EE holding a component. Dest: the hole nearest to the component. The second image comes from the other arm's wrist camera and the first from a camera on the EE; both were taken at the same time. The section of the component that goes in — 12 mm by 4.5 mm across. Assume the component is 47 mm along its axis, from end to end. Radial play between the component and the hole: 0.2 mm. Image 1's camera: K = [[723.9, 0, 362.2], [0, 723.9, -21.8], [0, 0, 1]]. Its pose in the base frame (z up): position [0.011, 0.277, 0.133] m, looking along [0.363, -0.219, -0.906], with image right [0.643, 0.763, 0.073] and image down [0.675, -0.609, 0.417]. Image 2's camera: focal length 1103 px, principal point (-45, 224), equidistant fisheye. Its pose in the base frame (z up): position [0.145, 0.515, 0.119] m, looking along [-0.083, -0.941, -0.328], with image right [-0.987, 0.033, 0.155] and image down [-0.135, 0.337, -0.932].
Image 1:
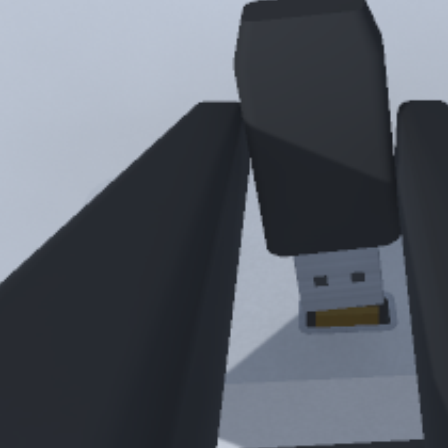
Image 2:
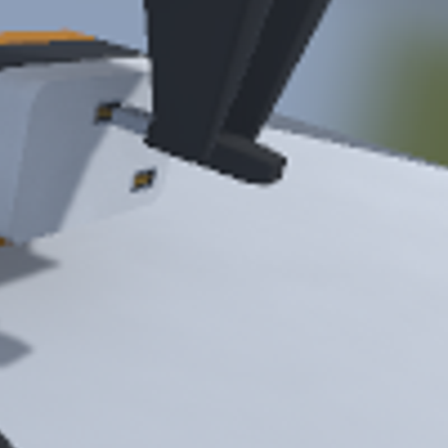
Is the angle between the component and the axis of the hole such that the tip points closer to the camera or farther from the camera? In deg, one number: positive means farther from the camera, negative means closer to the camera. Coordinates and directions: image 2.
-7
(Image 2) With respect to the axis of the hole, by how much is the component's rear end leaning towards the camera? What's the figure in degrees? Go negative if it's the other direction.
-7
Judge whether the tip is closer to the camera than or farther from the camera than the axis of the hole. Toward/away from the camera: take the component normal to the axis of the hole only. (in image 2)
farther
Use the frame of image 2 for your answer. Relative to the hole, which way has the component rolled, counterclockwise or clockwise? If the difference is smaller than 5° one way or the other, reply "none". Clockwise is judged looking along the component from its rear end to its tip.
none
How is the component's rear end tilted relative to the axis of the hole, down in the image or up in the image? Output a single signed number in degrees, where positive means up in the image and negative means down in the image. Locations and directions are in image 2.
-1
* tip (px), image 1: (343, 297)
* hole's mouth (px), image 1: (347, 312)
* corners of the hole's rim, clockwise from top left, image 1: (305, 300), (387, 296), (390, 324), (305, 328)
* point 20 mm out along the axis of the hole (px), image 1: (350, 208)
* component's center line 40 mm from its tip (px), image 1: (310, 57)
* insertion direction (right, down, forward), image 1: [-0.03, 0.91, 0.42]
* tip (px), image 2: (119, 114)
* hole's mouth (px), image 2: (107, 112)
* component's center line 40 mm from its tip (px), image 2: (252, 162)
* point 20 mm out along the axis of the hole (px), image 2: (169, 132)
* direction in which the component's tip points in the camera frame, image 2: [-0.82, -0.35, 0.45]
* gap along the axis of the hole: 3.5 mm
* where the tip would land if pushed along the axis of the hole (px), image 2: (109, 110)
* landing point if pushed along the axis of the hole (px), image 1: (342, 314)
